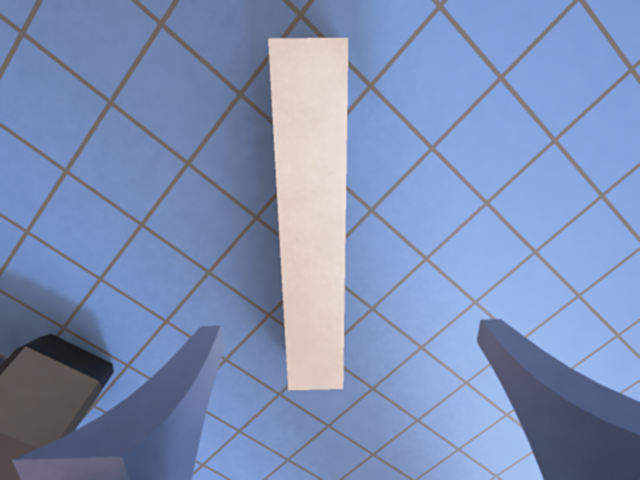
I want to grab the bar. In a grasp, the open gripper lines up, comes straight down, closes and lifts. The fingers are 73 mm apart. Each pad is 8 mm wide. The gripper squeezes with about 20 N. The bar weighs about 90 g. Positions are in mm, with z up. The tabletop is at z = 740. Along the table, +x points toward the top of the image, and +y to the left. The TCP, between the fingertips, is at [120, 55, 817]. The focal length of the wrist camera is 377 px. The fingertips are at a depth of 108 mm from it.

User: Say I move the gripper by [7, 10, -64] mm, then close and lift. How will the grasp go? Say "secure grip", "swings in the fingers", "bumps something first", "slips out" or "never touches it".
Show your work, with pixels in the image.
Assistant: Open fingertips: [231, 232] and [398, 229]
Their height above the table: 13 mm
Way in: clear.
The fingers overlap it by 12 mm from their tips.
Width at the pads: 25 mm
Once gripped, the pads press on it head-on.
Weight: about 90 g
Center of mass: [312, 235], 3 mm horizontally from the middle of where it's gripped
The pads can hold that.
Answer: secure grip

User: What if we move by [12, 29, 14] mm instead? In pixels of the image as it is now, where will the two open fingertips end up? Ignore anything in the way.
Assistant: [81, 329] and [388, 322]

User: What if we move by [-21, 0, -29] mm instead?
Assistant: [245, 334] and [438, 330]

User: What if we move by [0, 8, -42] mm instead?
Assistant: [225, 269] and [413, 265]
